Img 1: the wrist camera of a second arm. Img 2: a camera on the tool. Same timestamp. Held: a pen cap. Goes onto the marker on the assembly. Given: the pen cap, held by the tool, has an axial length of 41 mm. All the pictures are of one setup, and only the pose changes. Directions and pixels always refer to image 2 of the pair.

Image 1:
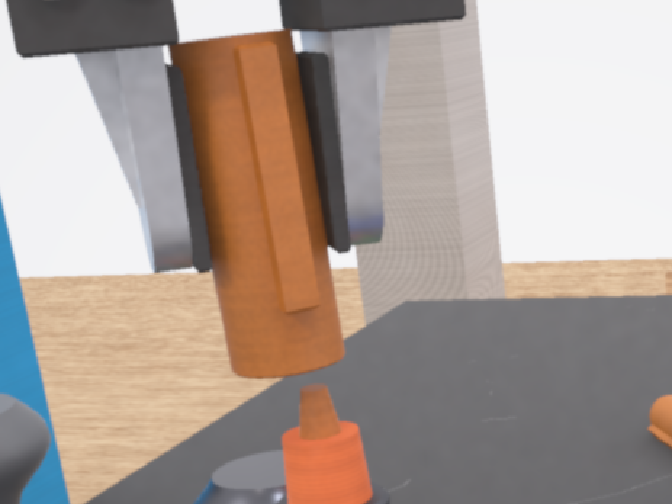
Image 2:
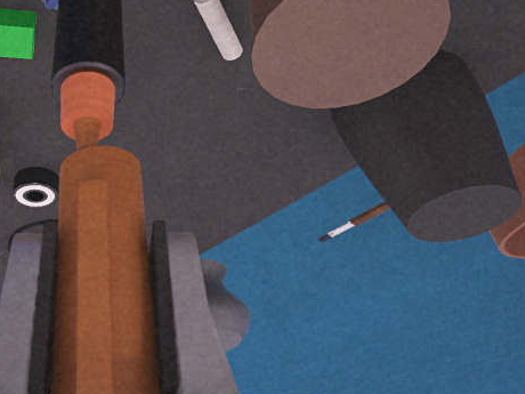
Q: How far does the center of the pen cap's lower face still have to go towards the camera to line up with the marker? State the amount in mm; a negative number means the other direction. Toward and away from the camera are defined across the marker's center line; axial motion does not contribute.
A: 0
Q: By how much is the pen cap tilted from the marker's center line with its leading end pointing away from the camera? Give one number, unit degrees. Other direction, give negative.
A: 0
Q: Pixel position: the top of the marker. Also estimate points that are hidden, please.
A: [86, 151]
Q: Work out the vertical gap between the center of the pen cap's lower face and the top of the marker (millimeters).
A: 4 mm

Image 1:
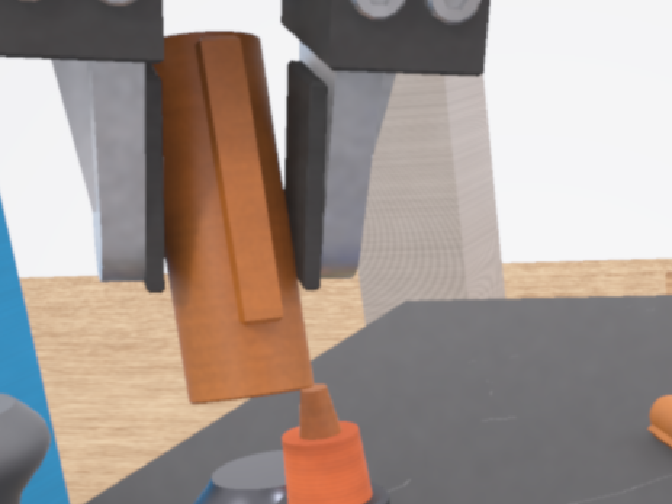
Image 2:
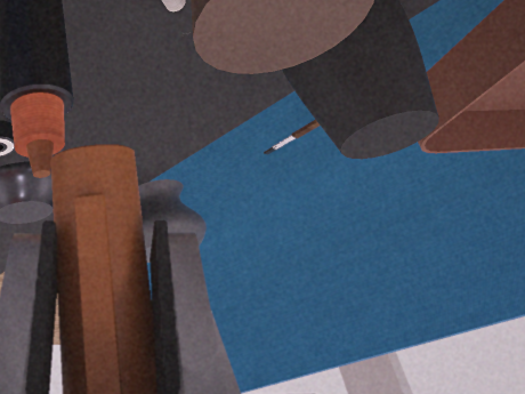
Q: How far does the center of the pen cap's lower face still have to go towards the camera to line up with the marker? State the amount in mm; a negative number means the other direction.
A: -14
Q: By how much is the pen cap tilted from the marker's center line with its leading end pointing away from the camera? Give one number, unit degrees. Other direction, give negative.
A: -13
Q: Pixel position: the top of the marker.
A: [41, 174]
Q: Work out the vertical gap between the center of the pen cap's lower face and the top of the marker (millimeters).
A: 4 mm

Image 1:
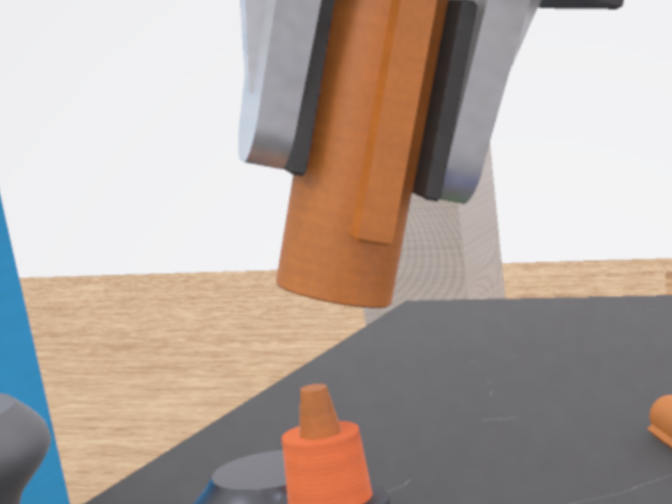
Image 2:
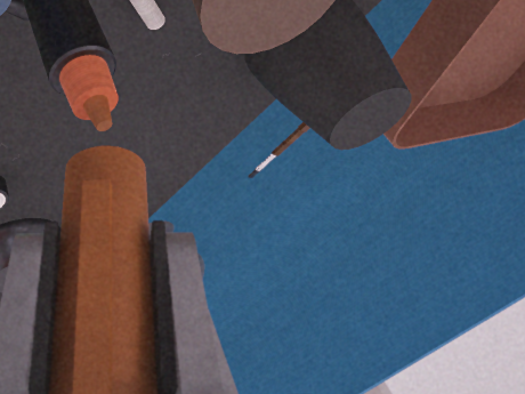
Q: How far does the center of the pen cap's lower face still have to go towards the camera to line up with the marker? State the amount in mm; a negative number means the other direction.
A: -4
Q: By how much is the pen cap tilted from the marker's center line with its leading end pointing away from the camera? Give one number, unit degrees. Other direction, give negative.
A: 5
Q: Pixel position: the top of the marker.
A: [104, 125]
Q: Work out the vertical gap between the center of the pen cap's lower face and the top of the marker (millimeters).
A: 13 mm

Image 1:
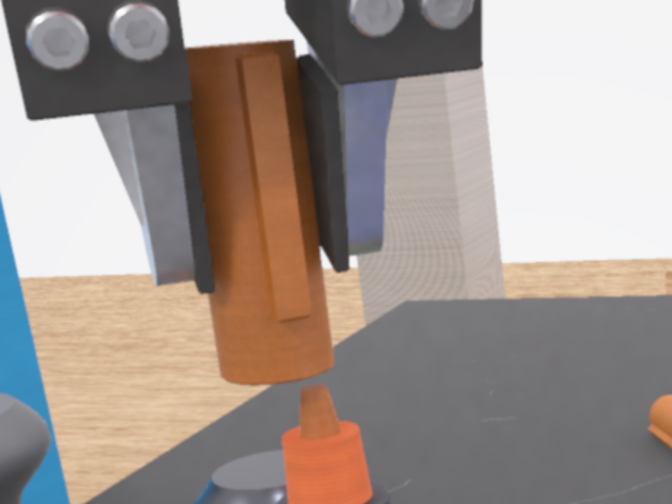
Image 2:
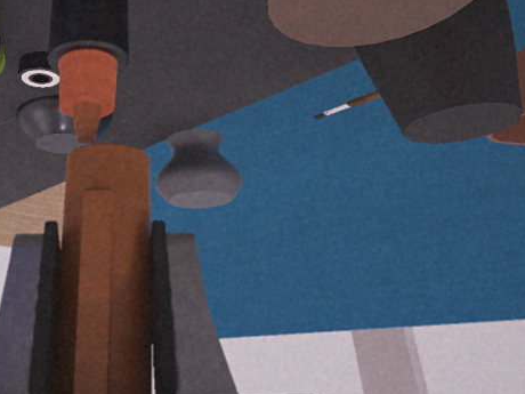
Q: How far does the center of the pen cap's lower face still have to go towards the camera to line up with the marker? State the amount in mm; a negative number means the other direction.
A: 1
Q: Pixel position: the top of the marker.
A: [86, 140]
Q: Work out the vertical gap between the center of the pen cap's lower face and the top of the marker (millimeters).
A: 3 mm
